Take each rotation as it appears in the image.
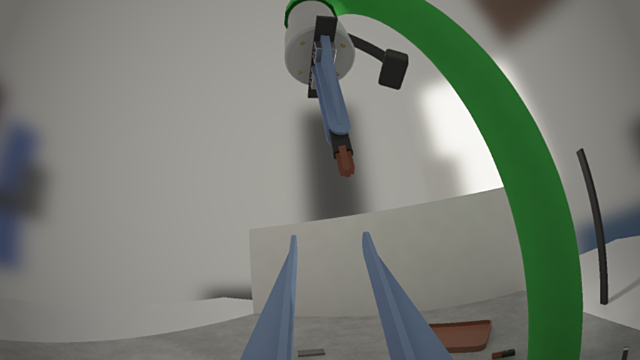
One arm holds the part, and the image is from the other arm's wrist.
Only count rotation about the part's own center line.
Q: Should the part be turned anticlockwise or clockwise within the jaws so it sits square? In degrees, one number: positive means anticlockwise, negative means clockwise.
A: -16

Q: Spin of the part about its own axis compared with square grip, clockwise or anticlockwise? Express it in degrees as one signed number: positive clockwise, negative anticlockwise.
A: -16
